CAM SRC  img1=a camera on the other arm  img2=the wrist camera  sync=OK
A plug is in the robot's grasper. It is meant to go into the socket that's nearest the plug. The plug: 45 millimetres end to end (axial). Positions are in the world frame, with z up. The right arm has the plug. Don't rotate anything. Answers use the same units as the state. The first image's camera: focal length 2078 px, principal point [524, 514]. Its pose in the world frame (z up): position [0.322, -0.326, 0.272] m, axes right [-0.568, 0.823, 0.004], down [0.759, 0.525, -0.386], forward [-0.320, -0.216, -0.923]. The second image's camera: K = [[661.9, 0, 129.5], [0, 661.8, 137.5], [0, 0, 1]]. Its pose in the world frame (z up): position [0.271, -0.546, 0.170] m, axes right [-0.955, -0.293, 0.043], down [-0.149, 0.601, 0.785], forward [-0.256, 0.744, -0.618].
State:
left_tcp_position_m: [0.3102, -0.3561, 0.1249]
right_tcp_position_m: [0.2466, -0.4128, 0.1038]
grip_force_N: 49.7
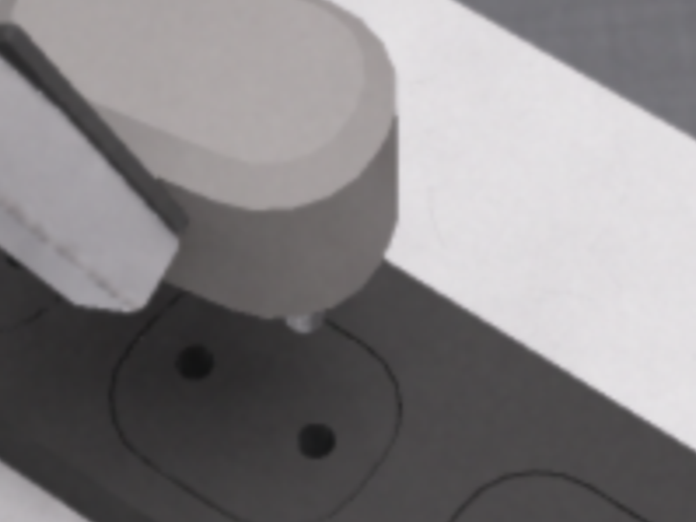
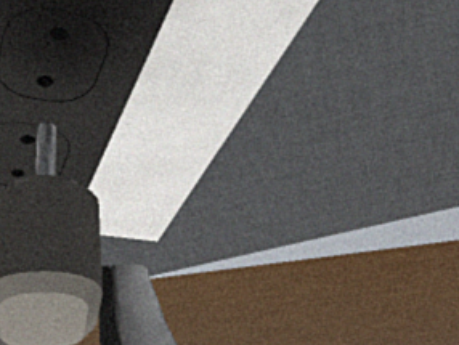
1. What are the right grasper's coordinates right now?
[0.2466, -0.4128, 0.1038]

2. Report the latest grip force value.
49.7 N

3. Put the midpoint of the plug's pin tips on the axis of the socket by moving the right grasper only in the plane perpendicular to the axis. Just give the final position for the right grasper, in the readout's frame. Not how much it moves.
[0.2464, -0.4136, 0.1038]
